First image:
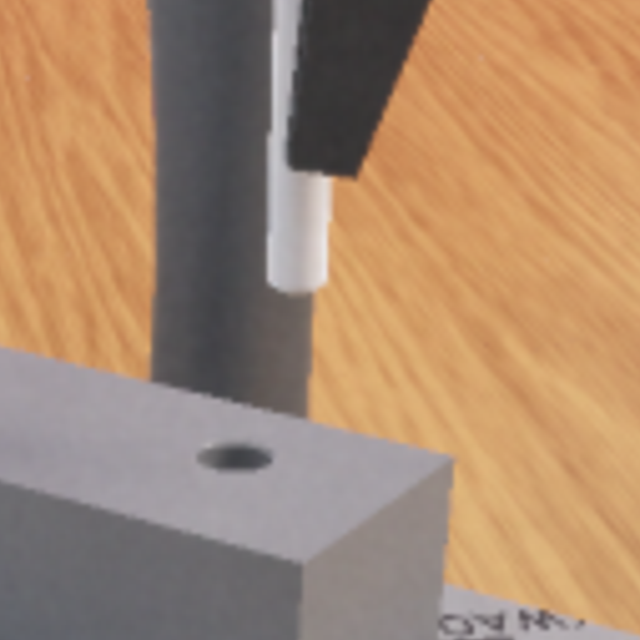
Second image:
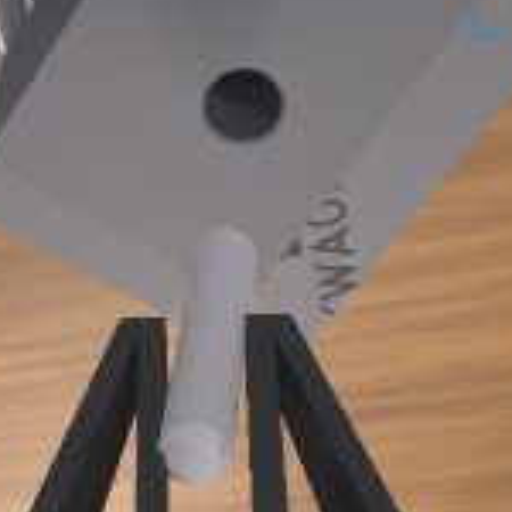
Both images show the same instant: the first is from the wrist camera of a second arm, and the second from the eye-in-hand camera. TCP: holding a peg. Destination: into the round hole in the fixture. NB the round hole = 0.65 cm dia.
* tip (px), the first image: (296, 285)
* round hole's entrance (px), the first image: (234, 455)
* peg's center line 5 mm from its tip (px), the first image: (298, 228)
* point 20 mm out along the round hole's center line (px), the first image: (244, 229)
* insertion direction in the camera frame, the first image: [0.00, 0.87, 0.49]
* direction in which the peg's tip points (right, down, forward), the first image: [0.03, 0.82, 0.58]
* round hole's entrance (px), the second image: (243, 106)
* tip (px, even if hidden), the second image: (226, 251)
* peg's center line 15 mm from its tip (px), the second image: (210, 356)
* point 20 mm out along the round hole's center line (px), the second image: (253, 228)
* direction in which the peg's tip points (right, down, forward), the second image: [0.10, -0.56, 0.82]
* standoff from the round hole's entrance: 15.9 mm
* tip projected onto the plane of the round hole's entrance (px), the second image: (221, 154)
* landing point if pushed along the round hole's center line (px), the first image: (286, 464)
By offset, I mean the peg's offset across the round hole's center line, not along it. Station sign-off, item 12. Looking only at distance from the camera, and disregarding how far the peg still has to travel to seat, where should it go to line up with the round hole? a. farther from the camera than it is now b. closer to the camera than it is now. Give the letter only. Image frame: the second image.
b
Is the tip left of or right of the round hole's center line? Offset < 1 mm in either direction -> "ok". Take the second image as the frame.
left
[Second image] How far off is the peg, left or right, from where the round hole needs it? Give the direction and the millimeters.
2.1 mm left
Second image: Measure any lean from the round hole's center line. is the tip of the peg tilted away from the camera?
yes
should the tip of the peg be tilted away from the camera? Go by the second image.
no
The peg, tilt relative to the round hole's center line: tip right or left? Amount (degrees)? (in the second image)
6 degrees right
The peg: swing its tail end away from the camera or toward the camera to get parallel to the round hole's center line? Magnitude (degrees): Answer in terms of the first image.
6 degrees away
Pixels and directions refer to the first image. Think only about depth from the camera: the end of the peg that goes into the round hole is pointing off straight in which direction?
Away from the camera
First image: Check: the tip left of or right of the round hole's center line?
right
